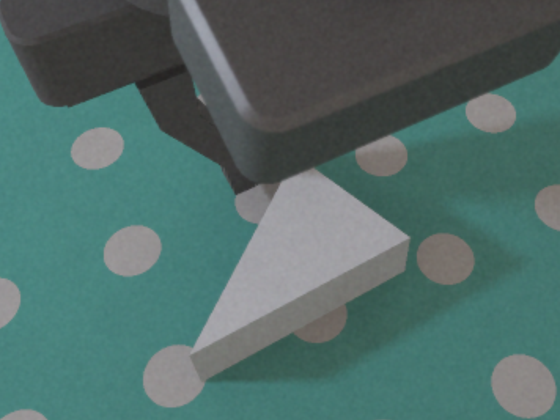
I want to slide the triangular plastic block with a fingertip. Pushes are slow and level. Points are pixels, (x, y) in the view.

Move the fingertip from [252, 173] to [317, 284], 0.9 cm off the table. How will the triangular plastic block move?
It slides, and turns clockwise by about 40° (seen from above).
